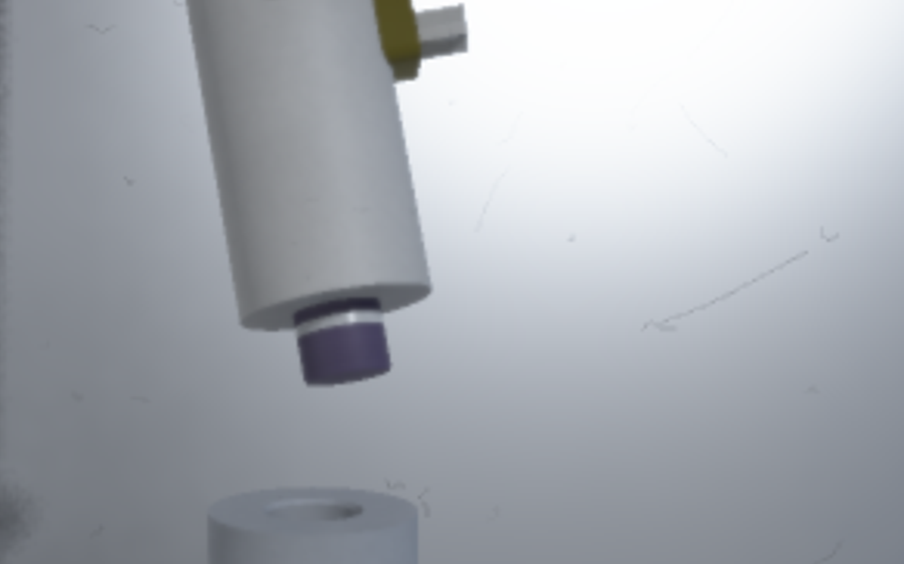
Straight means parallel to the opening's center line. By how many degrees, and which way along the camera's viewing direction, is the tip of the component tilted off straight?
16.1° toward the camera
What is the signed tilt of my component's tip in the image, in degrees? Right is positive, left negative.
9.9°
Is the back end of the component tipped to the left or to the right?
left
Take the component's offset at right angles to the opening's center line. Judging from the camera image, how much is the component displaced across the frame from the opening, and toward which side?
2.5 mm toward the right
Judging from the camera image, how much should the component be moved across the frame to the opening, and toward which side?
2.5 mm toward the left
